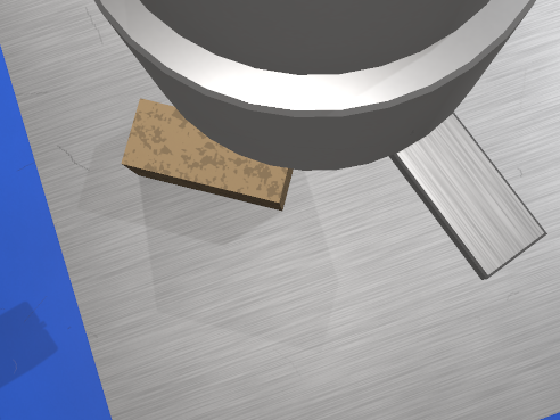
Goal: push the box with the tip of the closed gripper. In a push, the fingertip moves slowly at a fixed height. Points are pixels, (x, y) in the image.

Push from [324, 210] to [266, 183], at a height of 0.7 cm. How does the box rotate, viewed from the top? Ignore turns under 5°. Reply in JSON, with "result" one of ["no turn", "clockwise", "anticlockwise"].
{"result": "no turn"}
